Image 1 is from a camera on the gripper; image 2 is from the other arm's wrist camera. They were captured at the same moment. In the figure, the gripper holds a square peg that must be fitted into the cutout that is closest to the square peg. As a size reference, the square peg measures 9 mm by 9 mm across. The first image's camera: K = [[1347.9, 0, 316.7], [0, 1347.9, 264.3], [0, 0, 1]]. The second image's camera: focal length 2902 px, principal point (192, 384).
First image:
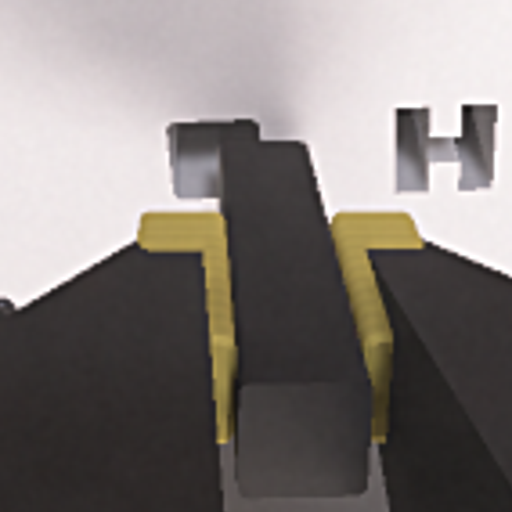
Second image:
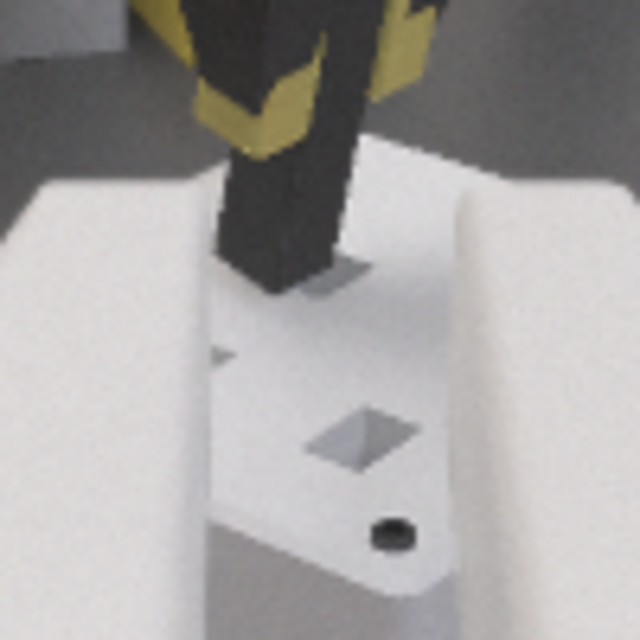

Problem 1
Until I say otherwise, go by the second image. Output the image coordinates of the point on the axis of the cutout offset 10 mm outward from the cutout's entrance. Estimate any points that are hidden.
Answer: (313, 179)
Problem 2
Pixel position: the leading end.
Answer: (273, 258)
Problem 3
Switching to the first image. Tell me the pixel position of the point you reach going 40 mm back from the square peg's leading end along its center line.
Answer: (294, 374)
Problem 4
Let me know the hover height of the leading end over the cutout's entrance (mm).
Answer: 3 mm
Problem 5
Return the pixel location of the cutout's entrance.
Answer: (215, 160)
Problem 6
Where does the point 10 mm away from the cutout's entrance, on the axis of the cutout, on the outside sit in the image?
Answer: (214, 216)
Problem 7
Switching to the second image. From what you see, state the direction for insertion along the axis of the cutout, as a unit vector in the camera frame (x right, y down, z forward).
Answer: [0.01, 0.87, 0.50]
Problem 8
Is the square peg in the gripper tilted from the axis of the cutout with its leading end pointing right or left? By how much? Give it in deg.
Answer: Left, 8°
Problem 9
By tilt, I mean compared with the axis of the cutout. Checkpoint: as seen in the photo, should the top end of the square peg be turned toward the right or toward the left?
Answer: left
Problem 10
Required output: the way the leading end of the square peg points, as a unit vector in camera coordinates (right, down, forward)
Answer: [-0.13, 0.75, 0.64]
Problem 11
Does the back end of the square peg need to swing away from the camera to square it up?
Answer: Yes
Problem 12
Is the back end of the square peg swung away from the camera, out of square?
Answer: No
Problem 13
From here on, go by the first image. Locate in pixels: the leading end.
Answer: (263, 183)
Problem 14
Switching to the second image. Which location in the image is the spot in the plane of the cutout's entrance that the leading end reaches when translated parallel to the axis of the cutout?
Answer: (272, 283)
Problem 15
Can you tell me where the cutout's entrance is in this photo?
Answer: (311, 269)
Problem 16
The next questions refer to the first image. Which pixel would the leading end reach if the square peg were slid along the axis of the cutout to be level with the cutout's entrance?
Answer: (262, 168)
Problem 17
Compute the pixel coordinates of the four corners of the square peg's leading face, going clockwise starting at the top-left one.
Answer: (218, 141), (309, 141), (306, 224), (217, 225)
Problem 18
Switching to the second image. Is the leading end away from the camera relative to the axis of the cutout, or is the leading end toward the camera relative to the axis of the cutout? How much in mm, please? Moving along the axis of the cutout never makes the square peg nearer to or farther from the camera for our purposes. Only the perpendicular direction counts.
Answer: Toward, 3 mm
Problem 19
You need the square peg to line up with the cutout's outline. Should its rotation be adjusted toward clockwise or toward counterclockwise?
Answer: It should be adjusted toward counterclockwise.
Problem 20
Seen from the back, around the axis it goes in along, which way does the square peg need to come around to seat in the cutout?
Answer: Counterclockwise
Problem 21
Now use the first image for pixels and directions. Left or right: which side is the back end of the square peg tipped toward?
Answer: Right
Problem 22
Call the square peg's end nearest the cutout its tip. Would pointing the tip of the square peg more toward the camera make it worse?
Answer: No
